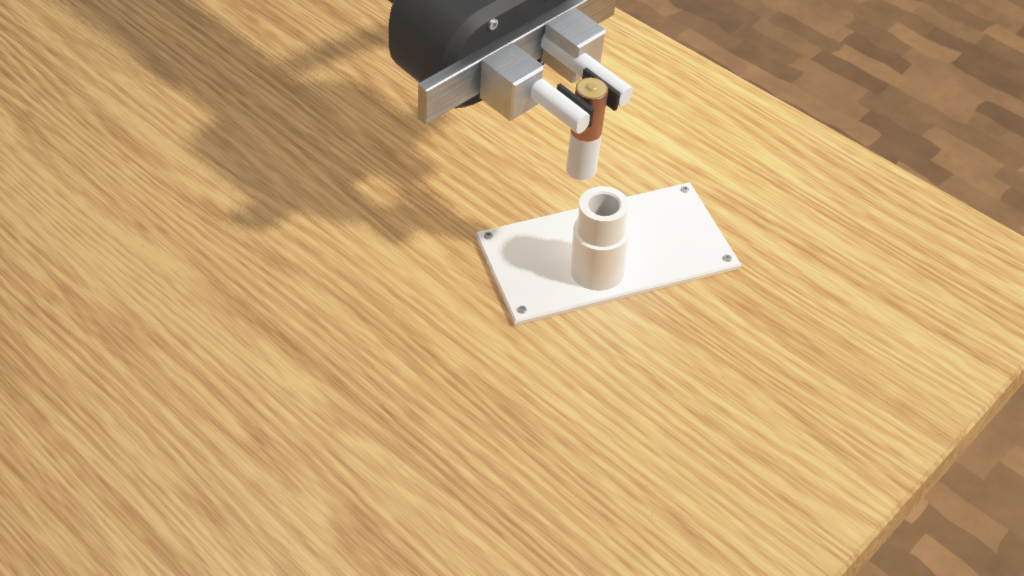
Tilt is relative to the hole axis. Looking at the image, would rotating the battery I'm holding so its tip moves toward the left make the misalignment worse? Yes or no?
Yes
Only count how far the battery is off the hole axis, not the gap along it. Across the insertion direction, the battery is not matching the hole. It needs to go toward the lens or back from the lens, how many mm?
Toward the lens, 10.5 mm.
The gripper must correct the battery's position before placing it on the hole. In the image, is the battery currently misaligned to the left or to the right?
To the left
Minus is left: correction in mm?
11.9 mm
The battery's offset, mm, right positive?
-11.9 mm
